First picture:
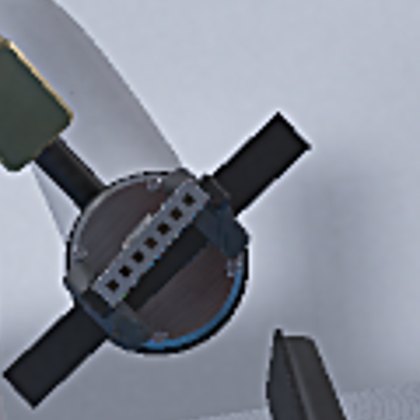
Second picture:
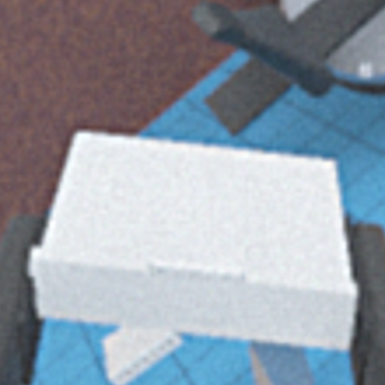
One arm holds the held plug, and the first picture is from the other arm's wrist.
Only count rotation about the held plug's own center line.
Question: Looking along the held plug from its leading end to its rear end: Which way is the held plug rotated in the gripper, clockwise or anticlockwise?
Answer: Anticlockwise
